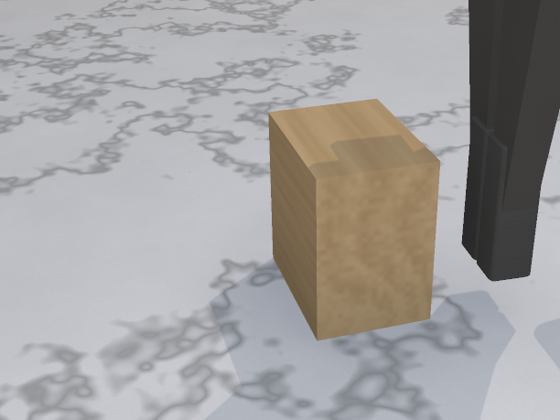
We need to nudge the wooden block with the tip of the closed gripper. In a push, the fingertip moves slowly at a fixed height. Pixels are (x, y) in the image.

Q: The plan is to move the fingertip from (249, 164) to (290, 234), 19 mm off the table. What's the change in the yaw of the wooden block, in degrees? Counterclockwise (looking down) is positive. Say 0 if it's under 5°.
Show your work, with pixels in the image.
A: In the image, it goes mostly down.
The center of mass is at (348, 214). Projected to the push's height, it's at (348, 232).
The push's line passes left of the center of mass.
Pushing down, left of the center of mass, turns it counterclockwise.
Answer: 41
